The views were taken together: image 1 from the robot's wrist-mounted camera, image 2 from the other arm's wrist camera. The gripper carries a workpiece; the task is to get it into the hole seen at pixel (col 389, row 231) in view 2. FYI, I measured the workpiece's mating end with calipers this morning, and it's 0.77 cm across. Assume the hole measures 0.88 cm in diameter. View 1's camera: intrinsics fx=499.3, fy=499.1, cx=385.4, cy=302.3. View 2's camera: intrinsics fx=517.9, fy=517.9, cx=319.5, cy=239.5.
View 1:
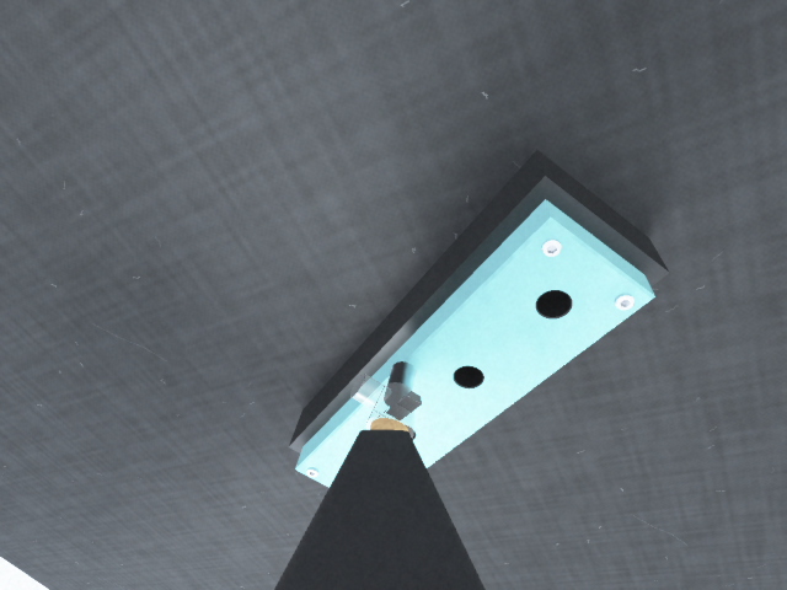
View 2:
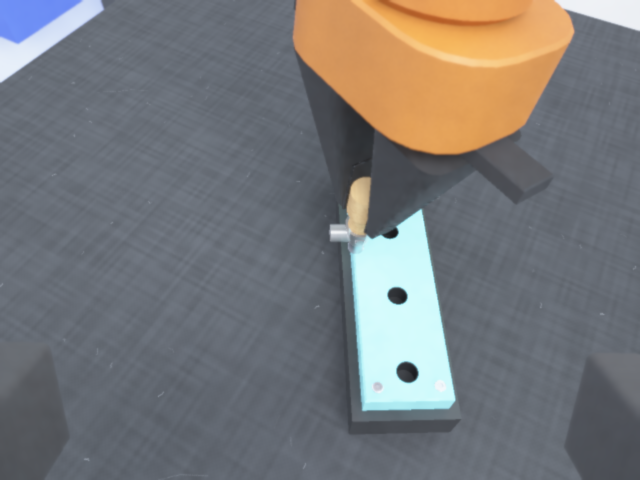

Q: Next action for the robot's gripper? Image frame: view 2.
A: Swing the workpiece's tail end 6° away from the camera, pivoting on its tip. Move the workpiece 14 mm right and 14 mm away from the camera. Then push it straight in.
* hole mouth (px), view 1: [468, 377]
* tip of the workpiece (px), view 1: [404, 369]
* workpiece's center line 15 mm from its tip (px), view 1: [394, 408]
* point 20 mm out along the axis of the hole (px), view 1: [467, 427]
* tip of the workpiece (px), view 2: [355, 247]
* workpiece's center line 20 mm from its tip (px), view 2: [360, 226]
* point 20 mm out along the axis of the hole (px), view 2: [395, 206]
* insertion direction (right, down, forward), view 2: [-0.02, 0.57, 0.82]
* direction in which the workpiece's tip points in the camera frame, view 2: [-0.03, 0.47, 0.88]
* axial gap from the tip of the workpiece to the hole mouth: 1 mm
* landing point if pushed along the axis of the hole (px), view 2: [355, 248]
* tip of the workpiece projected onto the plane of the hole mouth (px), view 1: [404, 367]
